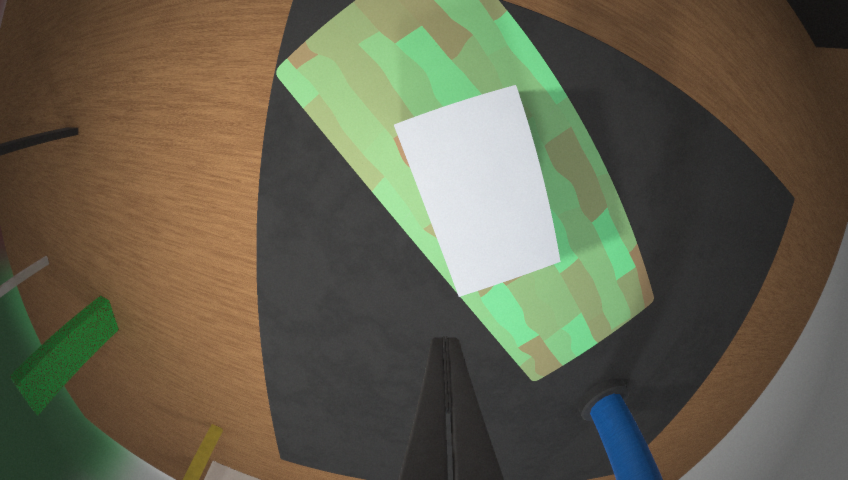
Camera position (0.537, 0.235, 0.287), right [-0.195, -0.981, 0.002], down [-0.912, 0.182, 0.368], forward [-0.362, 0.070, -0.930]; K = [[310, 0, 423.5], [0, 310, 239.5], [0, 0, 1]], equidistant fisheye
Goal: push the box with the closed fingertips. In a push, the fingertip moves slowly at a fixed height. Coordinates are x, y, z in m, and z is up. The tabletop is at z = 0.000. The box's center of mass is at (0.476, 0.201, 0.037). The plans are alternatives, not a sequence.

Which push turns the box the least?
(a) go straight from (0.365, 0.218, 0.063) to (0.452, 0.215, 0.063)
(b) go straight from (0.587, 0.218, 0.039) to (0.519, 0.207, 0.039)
(b)

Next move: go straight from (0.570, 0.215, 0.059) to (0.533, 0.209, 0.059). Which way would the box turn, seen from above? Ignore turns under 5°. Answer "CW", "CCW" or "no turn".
no turn

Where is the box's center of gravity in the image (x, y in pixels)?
(478, 187)
